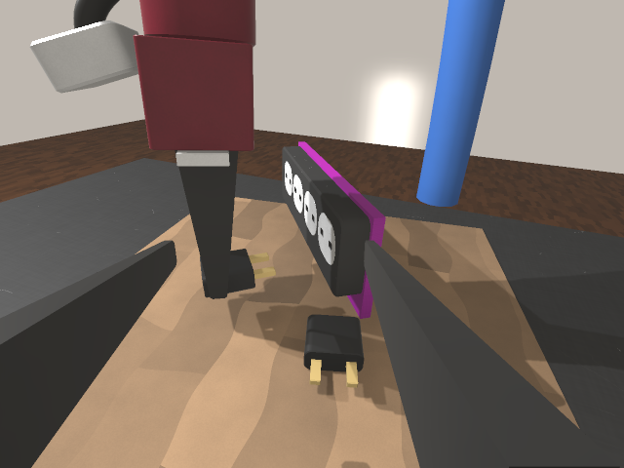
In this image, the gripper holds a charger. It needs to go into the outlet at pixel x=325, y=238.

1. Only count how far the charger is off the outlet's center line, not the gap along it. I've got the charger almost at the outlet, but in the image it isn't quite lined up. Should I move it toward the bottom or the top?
top

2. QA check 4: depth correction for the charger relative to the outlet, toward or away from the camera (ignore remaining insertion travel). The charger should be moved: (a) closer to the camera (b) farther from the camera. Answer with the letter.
a

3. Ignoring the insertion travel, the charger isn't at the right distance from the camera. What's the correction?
Bring it closer to the camera.

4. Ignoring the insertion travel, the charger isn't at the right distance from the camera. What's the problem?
It's too far from the camera.

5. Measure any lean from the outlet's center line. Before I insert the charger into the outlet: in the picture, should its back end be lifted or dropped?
Lifted
